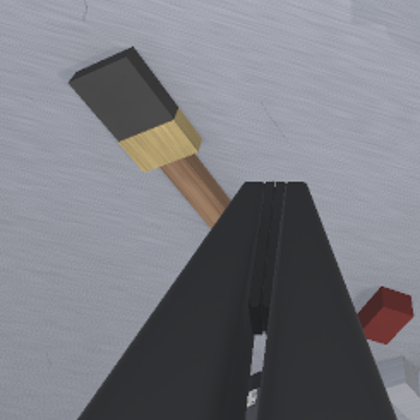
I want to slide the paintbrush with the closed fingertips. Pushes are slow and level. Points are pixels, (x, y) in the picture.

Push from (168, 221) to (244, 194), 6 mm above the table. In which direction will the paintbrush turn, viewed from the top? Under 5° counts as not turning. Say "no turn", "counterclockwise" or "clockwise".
counterclockwise
